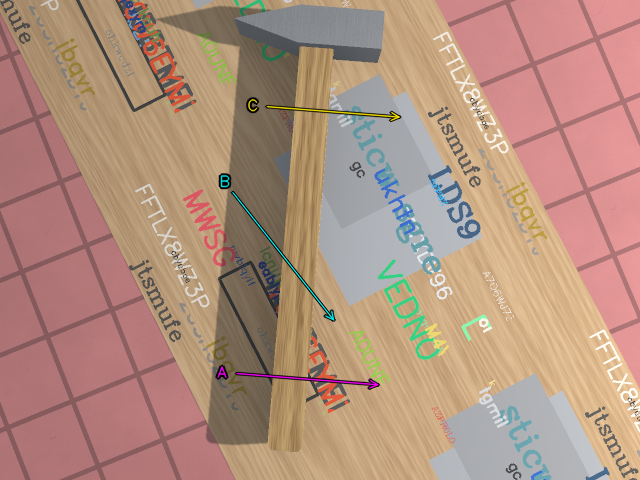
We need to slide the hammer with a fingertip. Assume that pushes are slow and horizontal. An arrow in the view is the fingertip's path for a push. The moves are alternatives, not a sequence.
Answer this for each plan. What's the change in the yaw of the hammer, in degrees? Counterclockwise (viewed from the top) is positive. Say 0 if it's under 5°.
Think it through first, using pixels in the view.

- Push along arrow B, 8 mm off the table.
Center of mass: (319, 66)
Path: (232, 192) to (333, 319)
Looking along the push, its line passes 92 mm right of the center of mass.
Pushing on the right turns it counterclockwise.
Answer: 16

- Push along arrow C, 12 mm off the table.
Center of mass: (319, 66)
Path: (266, 106) to (398, 117)
Looking along the push, its line passes 29 mm right of the center of mass.
Pushing on the right turns it counterclockwise.
Answer: 63
